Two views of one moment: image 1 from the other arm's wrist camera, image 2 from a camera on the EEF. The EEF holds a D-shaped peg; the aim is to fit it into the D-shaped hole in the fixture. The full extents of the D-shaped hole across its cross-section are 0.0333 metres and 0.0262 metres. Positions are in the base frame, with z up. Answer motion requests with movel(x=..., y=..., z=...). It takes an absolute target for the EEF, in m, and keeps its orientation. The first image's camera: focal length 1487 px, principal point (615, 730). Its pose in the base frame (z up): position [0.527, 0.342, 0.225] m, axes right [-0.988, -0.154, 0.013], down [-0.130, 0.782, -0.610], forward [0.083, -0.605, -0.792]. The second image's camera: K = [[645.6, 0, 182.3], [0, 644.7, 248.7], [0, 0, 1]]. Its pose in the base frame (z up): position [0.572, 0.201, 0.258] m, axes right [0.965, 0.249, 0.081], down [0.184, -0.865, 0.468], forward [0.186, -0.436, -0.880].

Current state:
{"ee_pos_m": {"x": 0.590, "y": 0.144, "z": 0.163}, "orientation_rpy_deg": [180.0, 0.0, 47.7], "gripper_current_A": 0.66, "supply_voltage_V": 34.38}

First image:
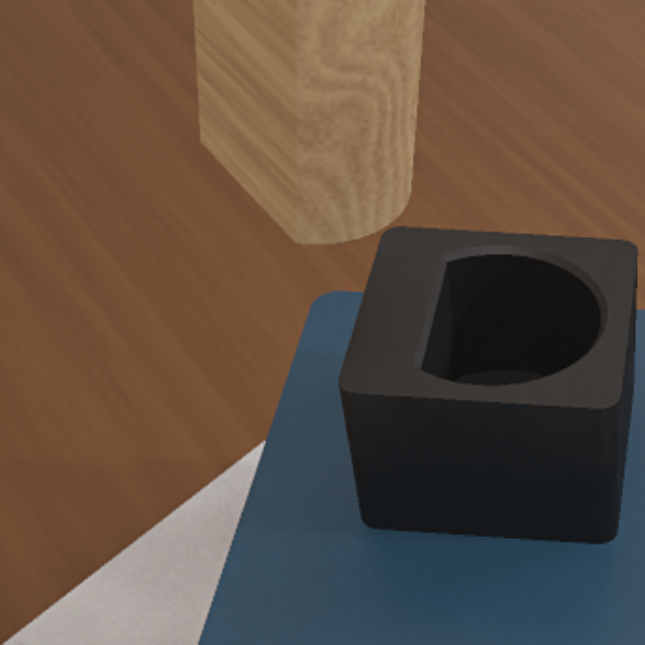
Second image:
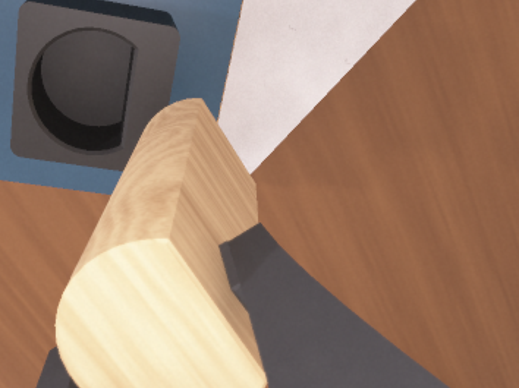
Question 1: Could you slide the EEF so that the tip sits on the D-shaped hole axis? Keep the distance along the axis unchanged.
movel(x=0.560, y=0.151, z=0.163)

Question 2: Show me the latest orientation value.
[180.0, 0.0, 47.7]
